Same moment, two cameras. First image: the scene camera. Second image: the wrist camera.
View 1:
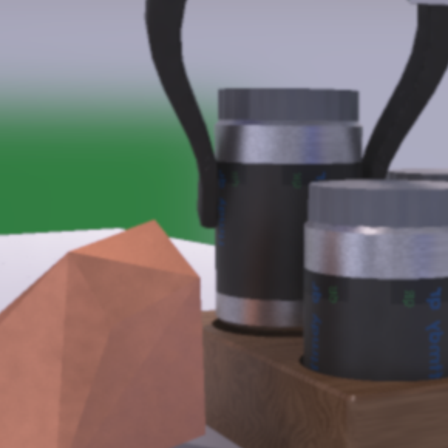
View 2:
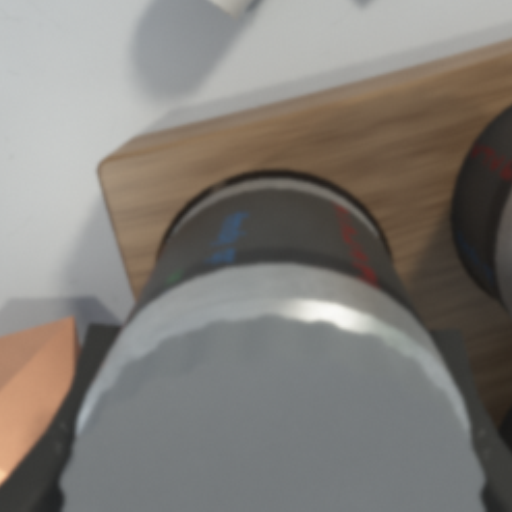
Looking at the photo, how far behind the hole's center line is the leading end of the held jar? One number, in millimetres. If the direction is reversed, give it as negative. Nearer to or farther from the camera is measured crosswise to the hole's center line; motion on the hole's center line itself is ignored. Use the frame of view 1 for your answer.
-0.1
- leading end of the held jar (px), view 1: (288, 317)
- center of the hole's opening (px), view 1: (288, 322)
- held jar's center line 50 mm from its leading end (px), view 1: (288, 195)
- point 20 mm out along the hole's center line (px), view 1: (288, 274)
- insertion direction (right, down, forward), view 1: [-0.01, 0.99, 0.12]
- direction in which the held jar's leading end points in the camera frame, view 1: [-0.01, 0.99, 0.12]
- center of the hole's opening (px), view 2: (274, 285)
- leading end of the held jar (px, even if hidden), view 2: (274, 288)
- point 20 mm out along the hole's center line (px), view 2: (274, 316)
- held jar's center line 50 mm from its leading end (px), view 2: (273, 384)
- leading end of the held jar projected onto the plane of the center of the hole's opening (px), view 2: (274, 285)
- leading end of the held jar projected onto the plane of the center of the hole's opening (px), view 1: (288, 322)
